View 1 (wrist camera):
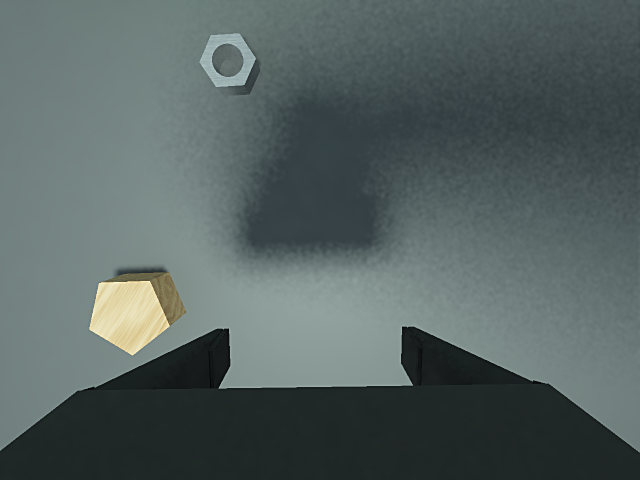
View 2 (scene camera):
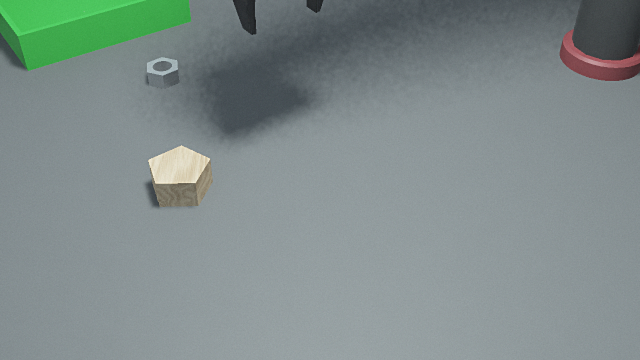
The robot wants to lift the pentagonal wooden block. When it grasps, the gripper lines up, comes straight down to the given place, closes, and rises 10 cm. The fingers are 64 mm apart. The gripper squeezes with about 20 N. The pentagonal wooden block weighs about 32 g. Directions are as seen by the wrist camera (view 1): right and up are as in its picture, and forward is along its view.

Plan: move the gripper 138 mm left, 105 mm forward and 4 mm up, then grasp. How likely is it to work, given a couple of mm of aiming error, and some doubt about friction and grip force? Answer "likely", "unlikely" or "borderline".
borderline

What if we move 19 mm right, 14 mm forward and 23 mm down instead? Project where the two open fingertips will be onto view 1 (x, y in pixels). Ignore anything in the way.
(284, 390) and (436, 387)
